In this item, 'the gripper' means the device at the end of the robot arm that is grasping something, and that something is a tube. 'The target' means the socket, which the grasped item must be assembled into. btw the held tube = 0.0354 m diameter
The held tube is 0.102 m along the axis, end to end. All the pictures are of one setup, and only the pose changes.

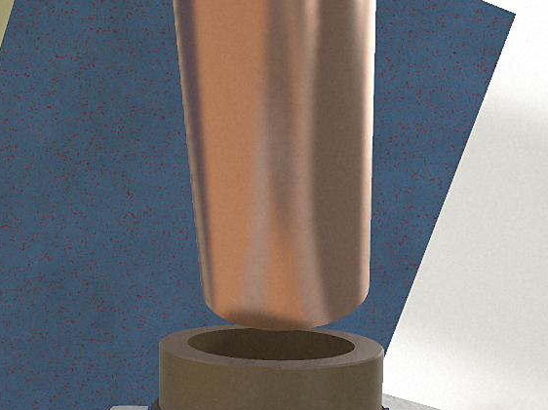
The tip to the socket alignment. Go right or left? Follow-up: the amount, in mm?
Left, 3 mm
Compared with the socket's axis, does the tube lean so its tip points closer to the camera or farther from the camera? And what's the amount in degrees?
Farther, 24°
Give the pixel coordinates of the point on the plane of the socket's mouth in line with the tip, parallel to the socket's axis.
(282, 343)

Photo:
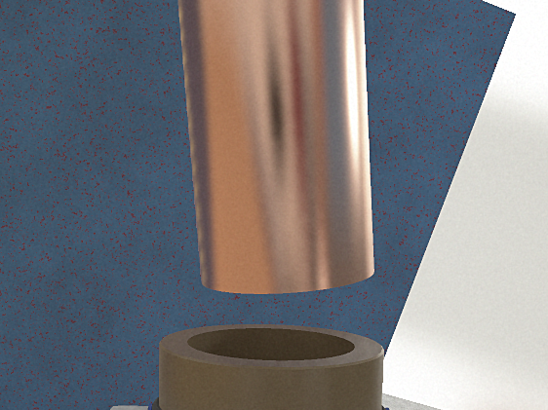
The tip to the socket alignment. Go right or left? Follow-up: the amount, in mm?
Left, 3 mm
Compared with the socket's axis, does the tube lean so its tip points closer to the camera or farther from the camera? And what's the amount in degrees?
Farther, 4°
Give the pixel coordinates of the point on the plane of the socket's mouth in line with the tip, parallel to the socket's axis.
(284, 348)

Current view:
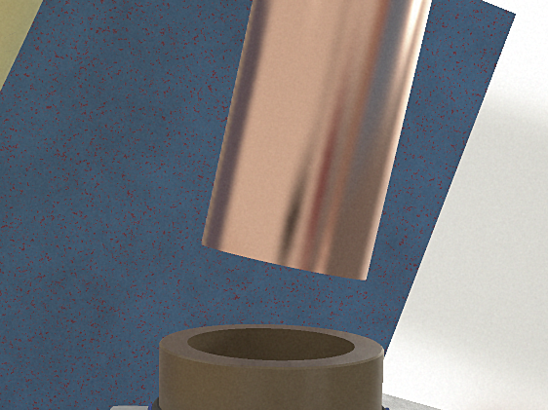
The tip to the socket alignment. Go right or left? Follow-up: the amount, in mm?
Left, 2 mm
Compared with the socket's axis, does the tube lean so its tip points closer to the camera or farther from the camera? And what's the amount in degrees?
Closer, 3°
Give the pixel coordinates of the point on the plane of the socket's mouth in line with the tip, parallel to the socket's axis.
(280, 344)

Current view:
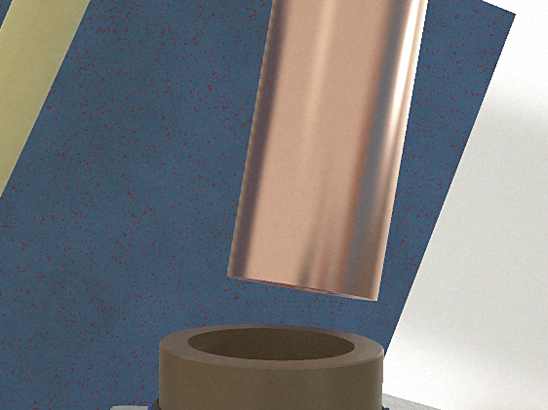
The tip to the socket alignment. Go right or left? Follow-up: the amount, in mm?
Left, 6 mm
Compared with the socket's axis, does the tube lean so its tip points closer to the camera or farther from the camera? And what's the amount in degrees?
Closer, 9°
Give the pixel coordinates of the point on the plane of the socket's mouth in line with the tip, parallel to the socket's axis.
(299, 329)

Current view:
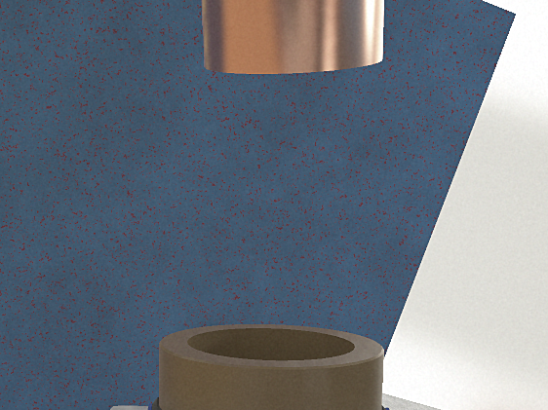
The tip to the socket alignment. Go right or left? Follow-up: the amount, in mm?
Left, 3 mm
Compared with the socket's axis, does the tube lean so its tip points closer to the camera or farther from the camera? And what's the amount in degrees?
Farther, 14°
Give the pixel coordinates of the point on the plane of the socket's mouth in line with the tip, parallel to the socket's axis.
(284, 347)

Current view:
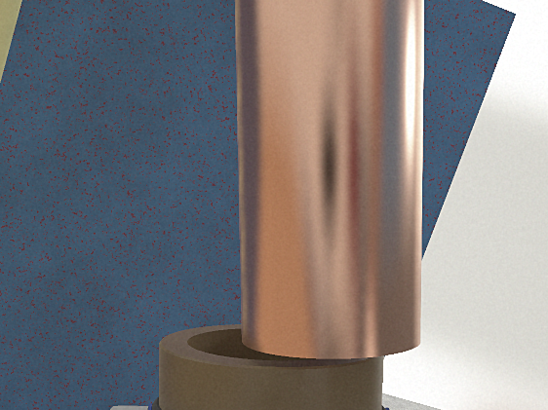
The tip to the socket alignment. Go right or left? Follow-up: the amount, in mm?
Left, 12 mm
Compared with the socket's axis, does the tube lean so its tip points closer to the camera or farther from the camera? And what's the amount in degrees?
Farther, 1°
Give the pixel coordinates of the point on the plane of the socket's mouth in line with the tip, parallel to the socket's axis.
(329, 354)

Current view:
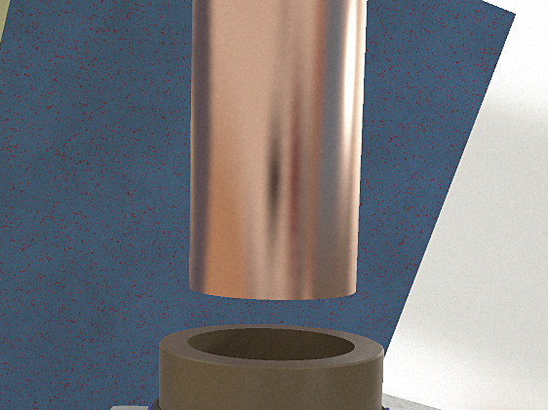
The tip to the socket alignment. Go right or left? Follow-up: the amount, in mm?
0 mm
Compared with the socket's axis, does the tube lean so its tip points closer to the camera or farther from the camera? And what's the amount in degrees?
0°
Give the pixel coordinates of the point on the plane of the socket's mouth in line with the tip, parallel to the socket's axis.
(270, 342)

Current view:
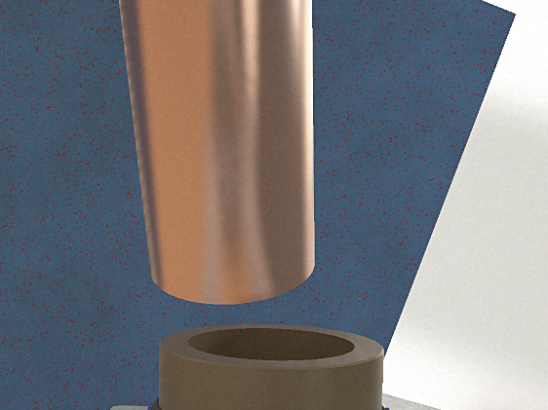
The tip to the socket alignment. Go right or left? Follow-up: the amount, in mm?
Right, 9 mm
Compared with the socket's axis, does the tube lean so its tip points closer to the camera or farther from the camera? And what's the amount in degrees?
Farther, 21°
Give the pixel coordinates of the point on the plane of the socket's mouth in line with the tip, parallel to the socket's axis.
(230, 340)
